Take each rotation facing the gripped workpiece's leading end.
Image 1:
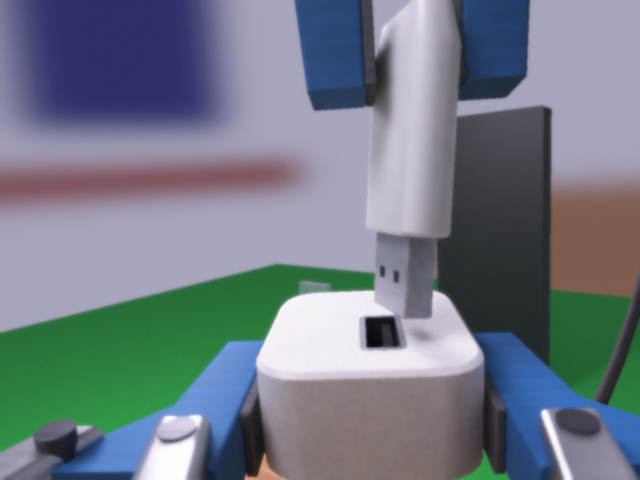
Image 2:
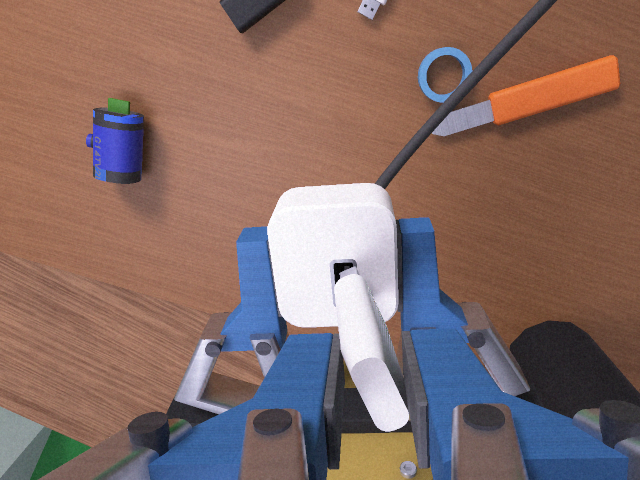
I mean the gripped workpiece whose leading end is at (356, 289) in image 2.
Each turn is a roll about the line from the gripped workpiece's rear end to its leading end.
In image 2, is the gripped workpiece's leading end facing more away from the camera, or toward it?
away
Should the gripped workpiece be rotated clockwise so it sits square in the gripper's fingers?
no
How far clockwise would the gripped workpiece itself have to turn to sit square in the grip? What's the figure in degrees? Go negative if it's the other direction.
-20
